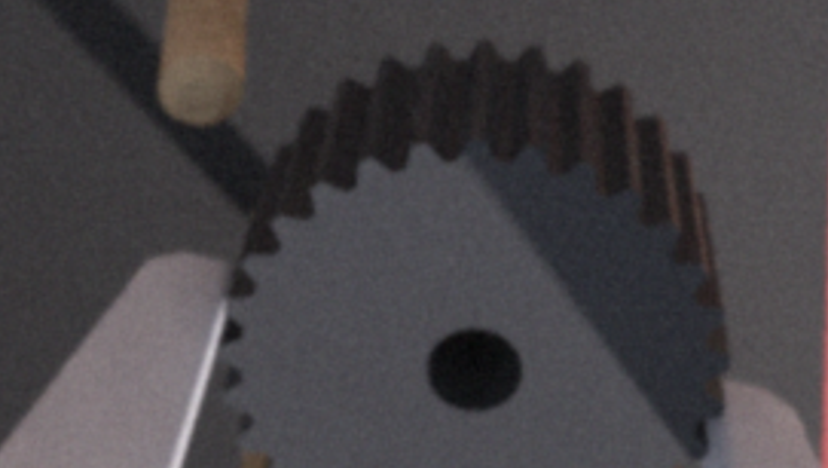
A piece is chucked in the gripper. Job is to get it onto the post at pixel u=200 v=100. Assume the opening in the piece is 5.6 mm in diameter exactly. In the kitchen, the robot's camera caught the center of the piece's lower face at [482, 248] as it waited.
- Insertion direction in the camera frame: [-0.13, -0.44, 0.89]
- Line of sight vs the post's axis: 34°
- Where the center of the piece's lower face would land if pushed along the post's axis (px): [476, 209]

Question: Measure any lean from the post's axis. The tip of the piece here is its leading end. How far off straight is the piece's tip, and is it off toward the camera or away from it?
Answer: 8°, away from the camera

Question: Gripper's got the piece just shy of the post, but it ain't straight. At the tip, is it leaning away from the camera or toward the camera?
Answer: Away

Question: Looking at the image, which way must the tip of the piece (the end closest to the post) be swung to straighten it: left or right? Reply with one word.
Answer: left

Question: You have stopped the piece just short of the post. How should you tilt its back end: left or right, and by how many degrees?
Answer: Right, 7°

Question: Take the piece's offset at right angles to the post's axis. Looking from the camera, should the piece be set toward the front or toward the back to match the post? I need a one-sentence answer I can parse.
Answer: It should be set toward the front.

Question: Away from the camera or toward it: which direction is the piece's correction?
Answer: Toward the camera.
